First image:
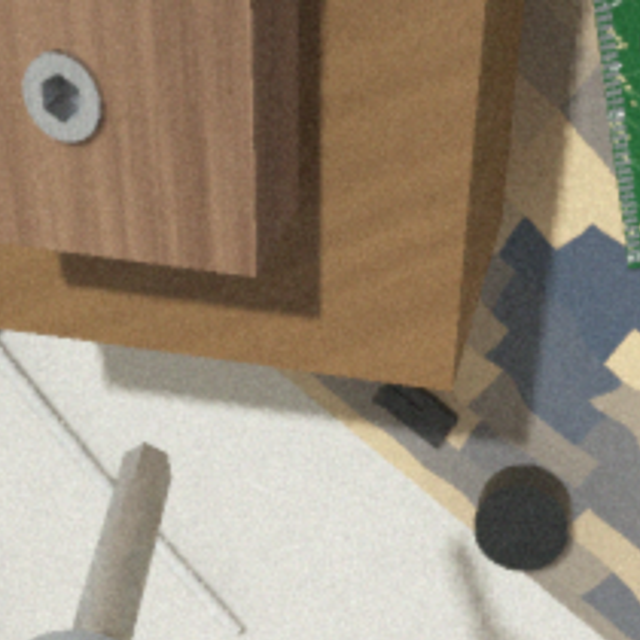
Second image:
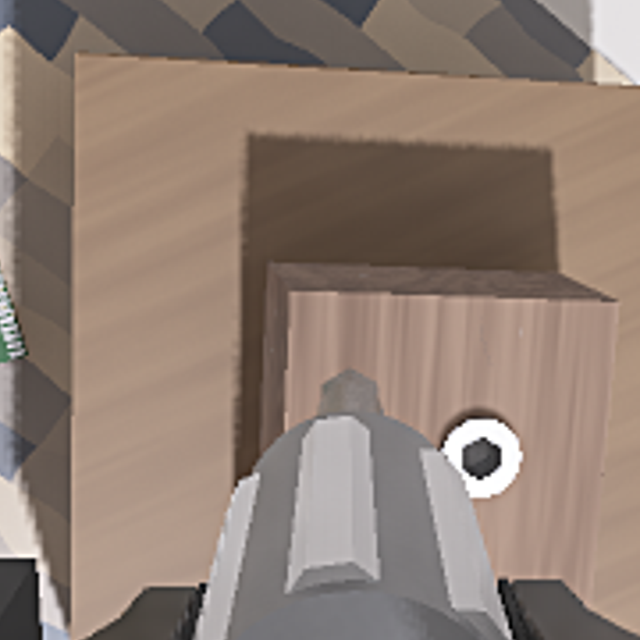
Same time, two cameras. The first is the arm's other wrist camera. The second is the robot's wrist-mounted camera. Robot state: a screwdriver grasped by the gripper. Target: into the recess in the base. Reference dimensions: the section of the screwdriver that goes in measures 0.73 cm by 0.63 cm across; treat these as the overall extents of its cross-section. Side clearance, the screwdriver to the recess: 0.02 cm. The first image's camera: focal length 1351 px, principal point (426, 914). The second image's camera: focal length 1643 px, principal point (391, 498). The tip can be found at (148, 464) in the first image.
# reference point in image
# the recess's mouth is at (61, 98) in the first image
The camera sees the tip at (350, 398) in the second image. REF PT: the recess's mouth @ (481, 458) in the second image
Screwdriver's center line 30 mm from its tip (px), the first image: (115, 583)
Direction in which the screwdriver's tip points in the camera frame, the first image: [0.00, -0.74, 0.68]
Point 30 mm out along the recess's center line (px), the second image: (527, 507)
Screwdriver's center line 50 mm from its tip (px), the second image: (352, 510)
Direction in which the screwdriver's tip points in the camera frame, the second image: [-0.03, -0.25, 0.97]
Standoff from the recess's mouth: 70 mm
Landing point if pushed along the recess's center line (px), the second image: (282, 306)
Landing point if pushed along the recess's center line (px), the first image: (261, 271)

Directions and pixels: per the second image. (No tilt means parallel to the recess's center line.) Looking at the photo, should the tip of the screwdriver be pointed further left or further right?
It should be pointed further left.

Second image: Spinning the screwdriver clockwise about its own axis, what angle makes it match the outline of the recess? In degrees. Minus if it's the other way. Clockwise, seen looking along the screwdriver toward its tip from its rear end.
4

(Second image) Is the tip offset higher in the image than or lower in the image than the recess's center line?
Higher

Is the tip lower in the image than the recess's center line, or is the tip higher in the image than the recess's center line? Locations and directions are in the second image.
Higher

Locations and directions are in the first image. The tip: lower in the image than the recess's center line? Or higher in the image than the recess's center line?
Lower

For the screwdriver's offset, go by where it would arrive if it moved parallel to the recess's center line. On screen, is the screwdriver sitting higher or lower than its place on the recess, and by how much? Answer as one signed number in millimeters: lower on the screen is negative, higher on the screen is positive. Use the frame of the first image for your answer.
-26 mm
